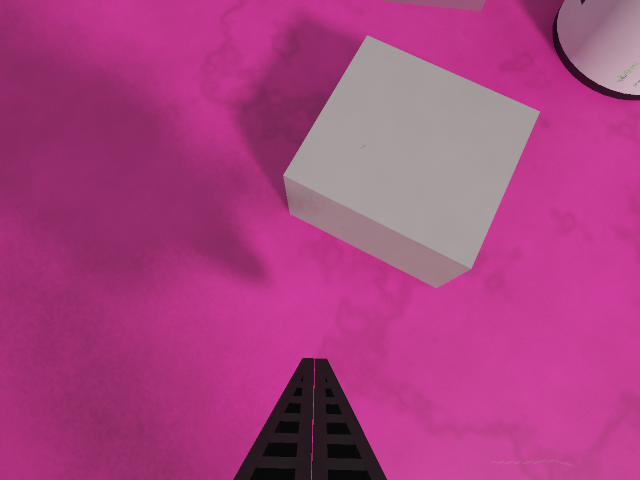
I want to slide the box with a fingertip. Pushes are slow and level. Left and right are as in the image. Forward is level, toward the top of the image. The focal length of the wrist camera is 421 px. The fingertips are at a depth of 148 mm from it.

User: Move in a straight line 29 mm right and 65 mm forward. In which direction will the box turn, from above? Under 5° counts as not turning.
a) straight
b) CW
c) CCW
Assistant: a

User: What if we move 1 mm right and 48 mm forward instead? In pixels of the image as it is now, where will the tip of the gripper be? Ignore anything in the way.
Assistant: [316, 235]

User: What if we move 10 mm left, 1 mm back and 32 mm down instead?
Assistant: [290, 366]

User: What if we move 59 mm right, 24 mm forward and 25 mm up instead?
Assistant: [502, 289]

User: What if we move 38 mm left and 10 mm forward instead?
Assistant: [209, 338]
